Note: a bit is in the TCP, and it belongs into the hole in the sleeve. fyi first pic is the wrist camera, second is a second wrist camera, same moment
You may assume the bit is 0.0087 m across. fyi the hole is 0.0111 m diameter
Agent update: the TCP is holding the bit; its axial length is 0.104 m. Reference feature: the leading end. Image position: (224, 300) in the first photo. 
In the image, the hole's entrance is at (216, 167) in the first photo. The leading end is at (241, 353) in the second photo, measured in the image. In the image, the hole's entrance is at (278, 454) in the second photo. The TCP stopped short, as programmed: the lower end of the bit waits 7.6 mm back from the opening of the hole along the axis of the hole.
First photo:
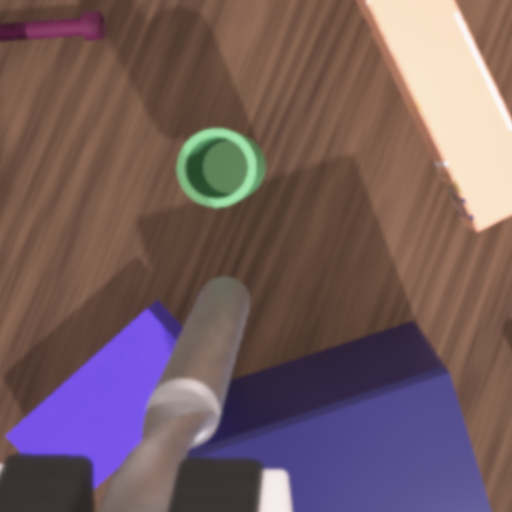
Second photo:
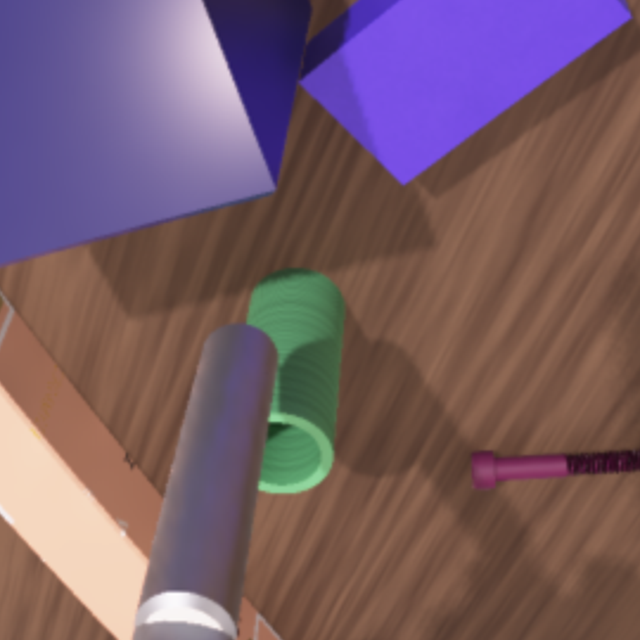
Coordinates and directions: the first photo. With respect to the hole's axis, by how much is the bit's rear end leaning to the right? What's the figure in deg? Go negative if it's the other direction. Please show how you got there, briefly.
Leading end at (224, 300)
50 mm back along its center line: (176, 429)
If it were straight, that would be at (182, 368)
The difference has a component of 5.2 px to the left
At about 8.95 px/mm, that's 5.2 / 8.95 = 0.6 mm
Its rear end leans asin(0.6 / 50) = 1° that way, so its leading end points to the right
=> -1
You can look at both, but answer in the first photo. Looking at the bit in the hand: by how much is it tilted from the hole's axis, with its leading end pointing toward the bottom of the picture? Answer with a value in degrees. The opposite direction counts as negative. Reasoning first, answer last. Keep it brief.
Leading end at (224, 300)
50 mm back along its center line: (176, 429)
If it were straight, that would be at (182, 368)
The difference has a component of 61.6 px toward the bottom of the picture
At about 8.89 px/mm, that's 61.6 / 8.89 = 6.9 mm
Its rear end leans asin(6.9 / 50) = 8° that way, so its leading end points toward the top of the picture
=> -8
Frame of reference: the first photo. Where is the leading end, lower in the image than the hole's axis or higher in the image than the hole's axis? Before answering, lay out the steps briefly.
Leading end at (224, 300), hole at (216, 167)
Gap along the axis ≈ 7.6 mm
Pushed straight in, it lands at (229, 293)
Its miss has a component of 125.9 px toward the bottom of the picture
Scale that way ≈ 5.6 px/mm
Offset = 125.9 / 5.6 = 22.5 mm
=> Lower
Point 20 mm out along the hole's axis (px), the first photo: (203, 168)
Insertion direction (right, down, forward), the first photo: [-0.10, 0.04, 0.99]
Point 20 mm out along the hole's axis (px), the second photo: (264, 570)
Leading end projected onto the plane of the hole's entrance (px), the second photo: (248, 313)
